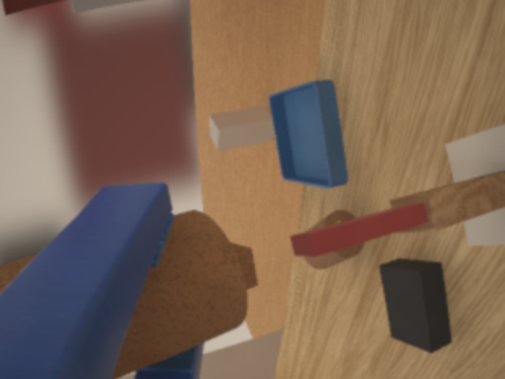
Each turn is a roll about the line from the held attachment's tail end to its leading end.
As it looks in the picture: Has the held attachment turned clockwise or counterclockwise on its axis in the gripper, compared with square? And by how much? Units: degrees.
Counterclockwise, 22°

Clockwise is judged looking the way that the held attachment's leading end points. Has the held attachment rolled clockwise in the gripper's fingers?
No
